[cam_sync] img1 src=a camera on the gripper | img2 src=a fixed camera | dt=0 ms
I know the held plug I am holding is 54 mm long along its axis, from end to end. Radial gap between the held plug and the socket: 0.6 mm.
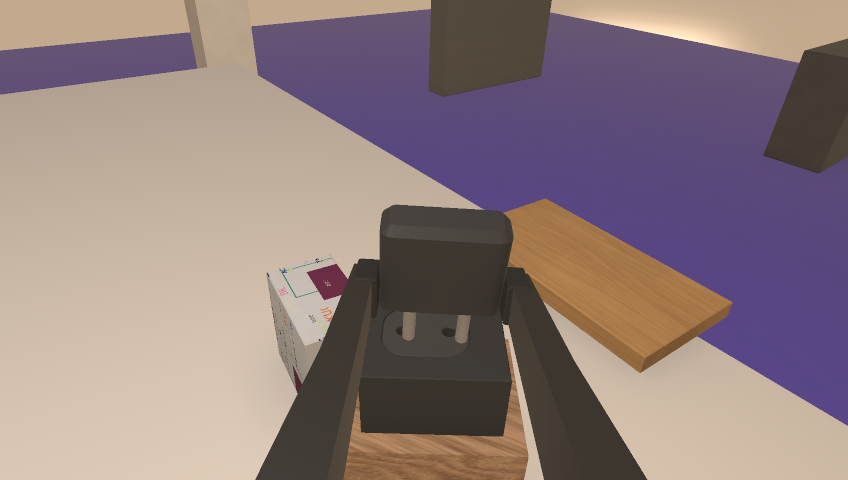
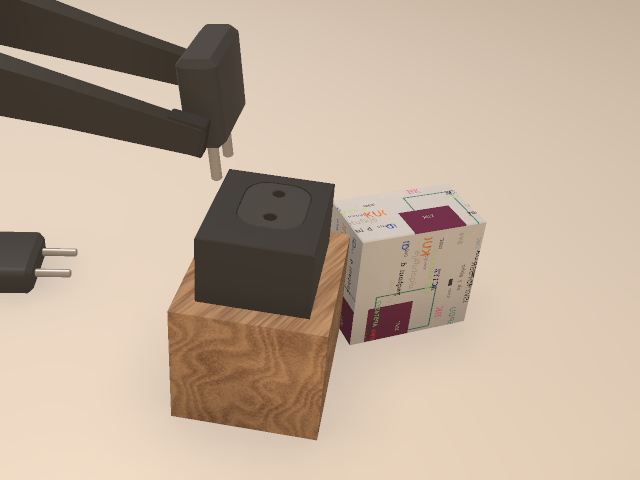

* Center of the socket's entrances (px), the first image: [425, 331]
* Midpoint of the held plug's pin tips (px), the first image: [434, 338]
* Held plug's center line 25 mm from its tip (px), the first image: [439, 288]
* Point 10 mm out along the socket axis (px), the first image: [426, 312]
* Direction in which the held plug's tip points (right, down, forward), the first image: [-0.06, 0.78, 0.62]
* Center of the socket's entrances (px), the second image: [274, 204]
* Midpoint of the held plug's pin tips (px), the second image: [222, 166]
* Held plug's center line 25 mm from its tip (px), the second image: [216, 111]
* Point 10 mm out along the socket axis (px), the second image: [275, 184]
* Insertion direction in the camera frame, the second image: [-0.08, 0.82, 0.56]
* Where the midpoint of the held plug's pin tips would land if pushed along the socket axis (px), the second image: [222, 201]
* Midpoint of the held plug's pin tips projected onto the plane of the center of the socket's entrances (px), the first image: [433, 370]
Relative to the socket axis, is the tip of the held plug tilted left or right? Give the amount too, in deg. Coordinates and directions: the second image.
7° right
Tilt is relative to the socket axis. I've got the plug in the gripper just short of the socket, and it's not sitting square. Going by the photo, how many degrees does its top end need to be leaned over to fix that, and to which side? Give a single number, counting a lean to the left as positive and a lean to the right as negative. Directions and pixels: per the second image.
-7°
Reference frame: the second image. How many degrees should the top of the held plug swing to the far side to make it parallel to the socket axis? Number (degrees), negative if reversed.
+1
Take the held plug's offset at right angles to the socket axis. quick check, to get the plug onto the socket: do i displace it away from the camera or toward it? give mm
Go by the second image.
toward the camera, 1.5 mm
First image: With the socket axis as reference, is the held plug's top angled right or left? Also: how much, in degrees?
2° right
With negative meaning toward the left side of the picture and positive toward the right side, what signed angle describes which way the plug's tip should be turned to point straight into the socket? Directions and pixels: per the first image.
+2°
